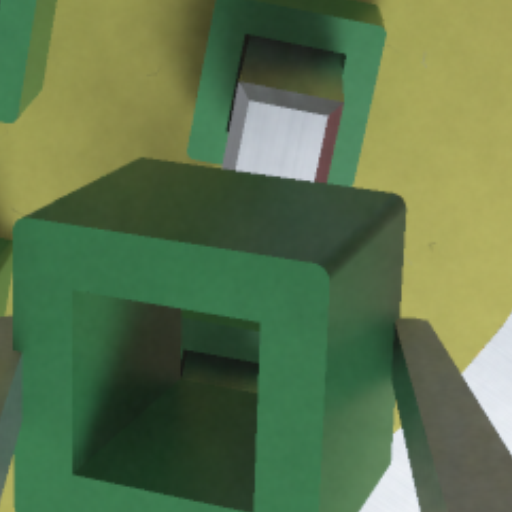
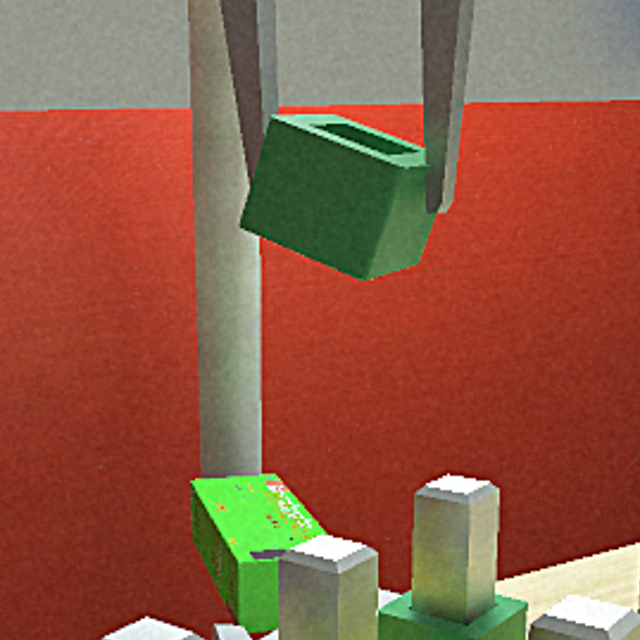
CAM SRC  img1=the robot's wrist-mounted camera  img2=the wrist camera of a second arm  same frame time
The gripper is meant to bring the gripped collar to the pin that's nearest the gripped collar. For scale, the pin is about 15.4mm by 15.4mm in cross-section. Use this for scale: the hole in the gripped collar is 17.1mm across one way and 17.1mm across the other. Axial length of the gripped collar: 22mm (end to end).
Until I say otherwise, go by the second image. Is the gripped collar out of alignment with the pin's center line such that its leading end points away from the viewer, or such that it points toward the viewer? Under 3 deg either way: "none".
Away

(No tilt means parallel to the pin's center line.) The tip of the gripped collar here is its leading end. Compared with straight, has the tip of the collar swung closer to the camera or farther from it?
farther

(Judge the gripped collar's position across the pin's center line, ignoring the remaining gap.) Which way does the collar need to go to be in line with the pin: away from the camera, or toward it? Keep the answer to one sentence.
It needs to go away from the camera.

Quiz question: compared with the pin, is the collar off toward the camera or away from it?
Toward it

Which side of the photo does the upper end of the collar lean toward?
The right.

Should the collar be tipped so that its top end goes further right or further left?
left

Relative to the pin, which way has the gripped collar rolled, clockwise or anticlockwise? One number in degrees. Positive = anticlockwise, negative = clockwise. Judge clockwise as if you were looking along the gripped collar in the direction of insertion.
9

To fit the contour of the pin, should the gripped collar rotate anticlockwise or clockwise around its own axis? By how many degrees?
Clockwise, 9 deg
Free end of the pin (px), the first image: x=280, y=146
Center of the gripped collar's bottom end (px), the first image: x=261, y=313
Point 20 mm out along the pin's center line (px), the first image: x=276, y=187
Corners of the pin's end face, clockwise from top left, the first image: x=249, y=100, x=328, y=116, x=312, y=191, x=234, y=176
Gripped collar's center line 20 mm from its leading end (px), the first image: x=172, y=392
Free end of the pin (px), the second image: x=328, y=547
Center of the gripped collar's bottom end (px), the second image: x=330, y=246
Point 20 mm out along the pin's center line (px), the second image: x=328, y=457
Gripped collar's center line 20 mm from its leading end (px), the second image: x=362, y=148
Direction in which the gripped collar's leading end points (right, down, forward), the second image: [-0.26, 0.86, 0.43]
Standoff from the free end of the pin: 63.9 mm
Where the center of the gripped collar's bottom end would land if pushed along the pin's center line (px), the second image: x=328, y=548
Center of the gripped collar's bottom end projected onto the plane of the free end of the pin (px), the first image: x=278, y=142
